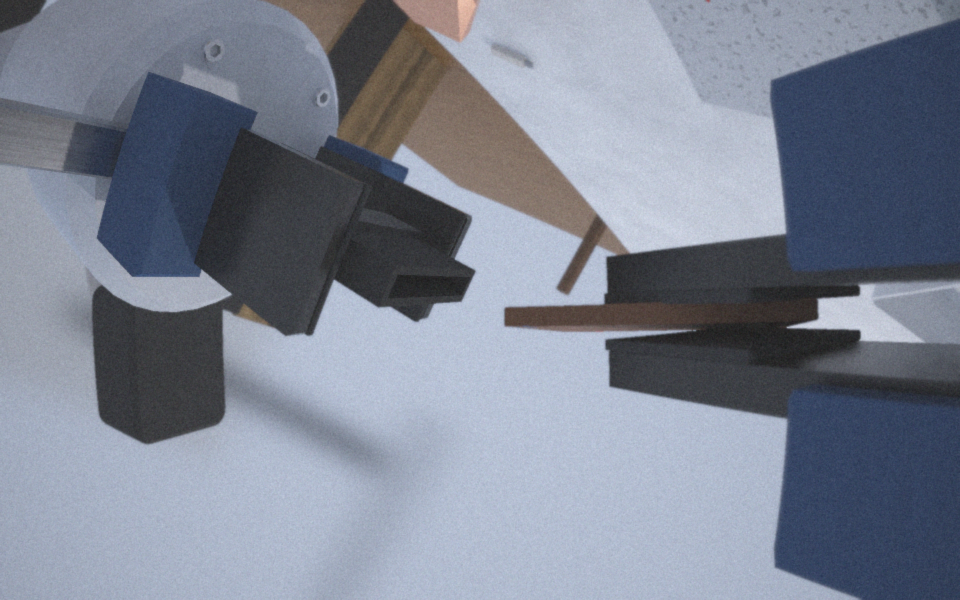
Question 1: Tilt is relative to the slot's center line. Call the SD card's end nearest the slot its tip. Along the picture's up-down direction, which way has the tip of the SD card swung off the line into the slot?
Downward

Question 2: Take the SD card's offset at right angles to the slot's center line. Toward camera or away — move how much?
12 mm away from the camera.

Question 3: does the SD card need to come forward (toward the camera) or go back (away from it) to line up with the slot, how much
back, 12 mm

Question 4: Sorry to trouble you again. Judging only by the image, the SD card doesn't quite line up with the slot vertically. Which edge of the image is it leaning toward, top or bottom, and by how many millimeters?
Top, 3 mm

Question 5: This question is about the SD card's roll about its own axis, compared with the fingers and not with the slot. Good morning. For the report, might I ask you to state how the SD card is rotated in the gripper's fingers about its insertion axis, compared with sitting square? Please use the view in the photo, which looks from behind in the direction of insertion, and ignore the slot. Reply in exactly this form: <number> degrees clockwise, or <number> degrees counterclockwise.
5.4 degrees clockwise

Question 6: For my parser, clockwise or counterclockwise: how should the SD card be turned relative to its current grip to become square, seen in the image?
counterclockwise

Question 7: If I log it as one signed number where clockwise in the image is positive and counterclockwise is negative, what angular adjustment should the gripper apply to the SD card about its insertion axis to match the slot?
-5.4°

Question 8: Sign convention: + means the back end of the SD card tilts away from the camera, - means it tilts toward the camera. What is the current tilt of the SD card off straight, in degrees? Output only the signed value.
-9.9

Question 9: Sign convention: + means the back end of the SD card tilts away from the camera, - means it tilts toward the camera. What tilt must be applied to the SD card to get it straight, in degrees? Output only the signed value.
+9.9

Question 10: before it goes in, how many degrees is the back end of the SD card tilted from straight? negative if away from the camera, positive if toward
+9.9°
